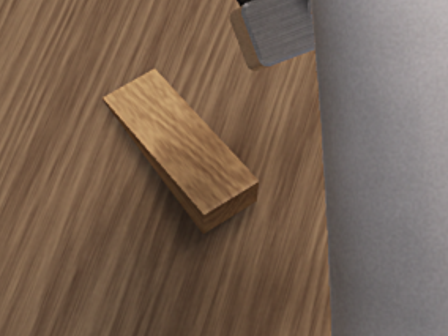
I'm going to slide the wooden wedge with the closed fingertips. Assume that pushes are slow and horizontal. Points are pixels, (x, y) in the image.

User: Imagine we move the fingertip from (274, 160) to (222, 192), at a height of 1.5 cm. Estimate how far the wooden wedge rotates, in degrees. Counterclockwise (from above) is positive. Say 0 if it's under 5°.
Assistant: -22
